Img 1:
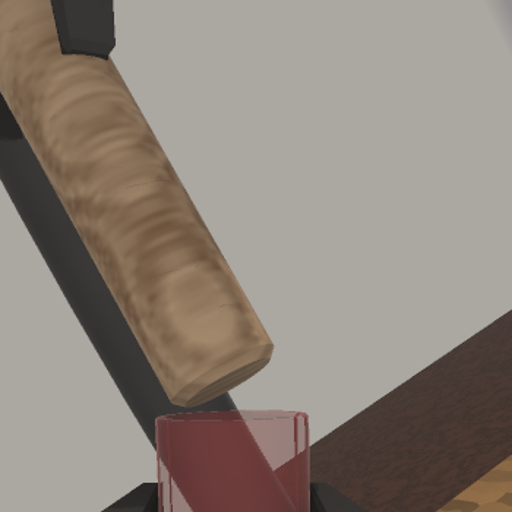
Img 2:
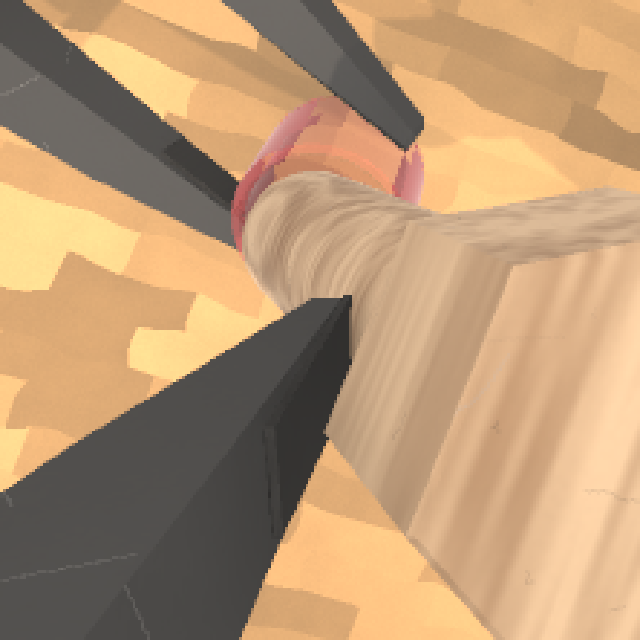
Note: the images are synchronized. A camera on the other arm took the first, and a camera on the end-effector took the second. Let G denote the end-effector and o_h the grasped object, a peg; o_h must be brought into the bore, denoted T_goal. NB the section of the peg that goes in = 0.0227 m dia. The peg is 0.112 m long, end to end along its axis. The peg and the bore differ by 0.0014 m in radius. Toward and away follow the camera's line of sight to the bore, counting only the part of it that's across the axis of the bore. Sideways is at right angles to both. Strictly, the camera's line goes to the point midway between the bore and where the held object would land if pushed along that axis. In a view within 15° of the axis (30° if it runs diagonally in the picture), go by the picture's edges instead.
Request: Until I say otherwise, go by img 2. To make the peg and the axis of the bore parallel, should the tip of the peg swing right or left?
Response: Right
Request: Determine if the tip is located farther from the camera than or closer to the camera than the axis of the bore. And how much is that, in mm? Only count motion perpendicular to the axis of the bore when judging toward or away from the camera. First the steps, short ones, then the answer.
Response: Img 2: tip at (311, 239), bore at (319, 228)
Img 1: tip at (227, 383), bore at (231, 415)
Let g be the gap along the axis, d the offset away from img 2's camera, and s the offset to the right in img 2
s ≈ -0.4 mm
In img 2 it looks 2.2 mm out along the axis: 0.46 g + 0.89 d = 2.2
In img 1 it looks 6.1 mm out along the axis: 1.0 g + 0.01 d + 0.06 s = 6.1
Solving: g = 6.1 mm, d = -0.7 mm
Answer: 0.7 mm closer
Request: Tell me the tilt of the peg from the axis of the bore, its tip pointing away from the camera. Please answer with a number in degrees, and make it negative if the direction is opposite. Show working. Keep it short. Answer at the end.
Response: Tip at (311, 239)
50 mm back along its center line: (404, 299)
If it were straight, that would be at (230, 416)
The difference has a component of 145.1 px closer to the camera
At about 7.03 px/mm, that's 145.1 / 7.03 = 20.6 mm
Its back end leans asin(20.6 / 50) = 24° that way, so its tip points farther from the camera
Answer: 24
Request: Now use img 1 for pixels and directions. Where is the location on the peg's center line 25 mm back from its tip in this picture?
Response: (166, 273)
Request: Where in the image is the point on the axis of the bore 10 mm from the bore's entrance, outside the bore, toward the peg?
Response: (230, 363)
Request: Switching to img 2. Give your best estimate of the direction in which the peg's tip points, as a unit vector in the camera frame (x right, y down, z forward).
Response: [-0.43, -0.13, 0.89]
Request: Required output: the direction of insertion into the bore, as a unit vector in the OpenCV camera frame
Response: [-0.01, -0.42, 0.91]
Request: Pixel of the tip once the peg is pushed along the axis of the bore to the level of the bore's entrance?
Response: (318, 223)
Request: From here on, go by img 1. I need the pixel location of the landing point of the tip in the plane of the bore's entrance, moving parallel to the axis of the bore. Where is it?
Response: (228, 415)
